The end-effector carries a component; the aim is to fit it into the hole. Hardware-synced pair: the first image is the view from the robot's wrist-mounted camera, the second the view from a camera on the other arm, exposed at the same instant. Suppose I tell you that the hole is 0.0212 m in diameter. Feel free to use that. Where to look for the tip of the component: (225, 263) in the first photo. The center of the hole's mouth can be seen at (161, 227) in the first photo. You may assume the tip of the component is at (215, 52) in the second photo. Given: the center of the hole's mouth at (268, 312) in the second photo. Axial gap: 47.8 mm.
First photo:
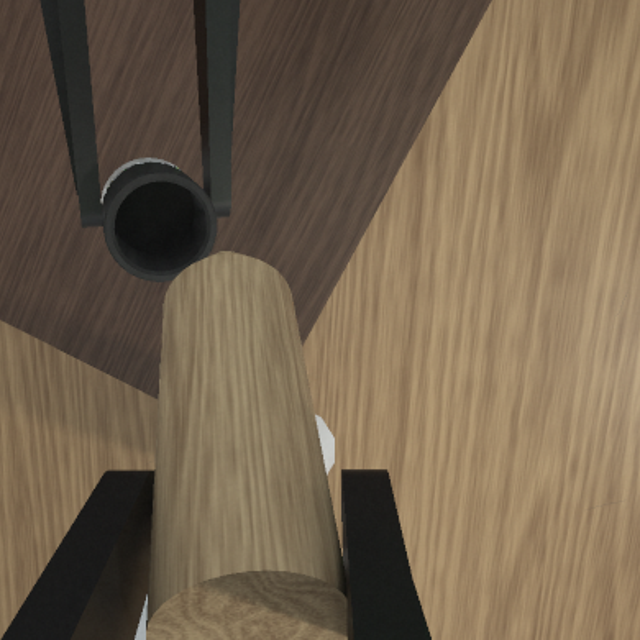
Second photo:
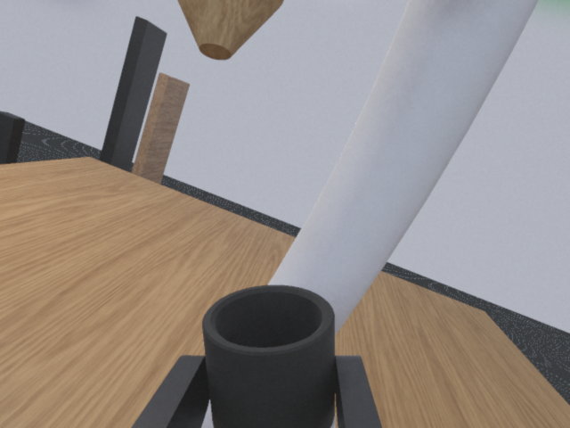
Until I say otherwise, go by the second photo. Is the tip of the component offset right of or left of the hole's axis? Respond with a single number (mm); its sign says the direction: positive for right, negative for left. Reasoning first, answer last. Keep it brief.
Tip at (215, 52), hole at (268, 312)
Gap along the axis ≈ 47.8 mm
Pushed straight in, it lands at (236, 319)
Its miss has a component of 32.4 px left
Scale that way ≈ 5.15 px/mm
Offset = 32.4 / 5.15 = 6.3 mm
=> -6.3
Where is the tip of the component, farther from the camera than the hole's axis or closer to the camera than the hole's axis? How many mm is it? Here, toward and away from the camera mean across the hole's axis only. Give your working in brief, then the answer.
Tip at (215, 52), hole at (268, 312)
Gap along the axis ≈ 47.8 mm
Pushed straight in, it lands at (236, 319)
Its miss has a component of 3.4 px closer to the camera
Scale that way ≈ 2.65 px/mm
Offset = 3.4 / 2.65 = 1.3 mm
=> 1.3 mm closer
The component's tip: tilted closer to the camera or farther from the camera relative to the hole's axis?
Closer
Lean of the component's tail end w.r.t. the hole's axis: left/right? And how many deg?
12° right
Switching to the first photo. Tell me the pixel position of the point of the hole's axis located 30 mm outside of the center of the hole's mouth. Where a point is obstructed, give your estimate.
(177, 256)
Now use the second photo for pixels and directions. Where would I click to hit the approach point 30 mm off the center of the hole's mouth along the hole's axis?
(260, 160)
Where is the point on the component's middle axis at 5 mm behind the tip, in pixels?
(219, 22)
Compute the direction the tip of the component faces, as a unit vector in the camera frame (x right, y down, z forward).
[-0.13, 0.99, -0.09]
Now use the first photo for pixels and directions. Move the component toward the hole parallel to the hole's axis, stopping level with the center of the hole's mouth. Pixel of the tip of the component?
(187, 215)
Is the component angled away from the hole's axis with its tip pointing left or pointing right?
Right
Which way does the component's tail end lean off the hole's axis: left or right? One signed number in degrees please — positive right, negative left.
-8
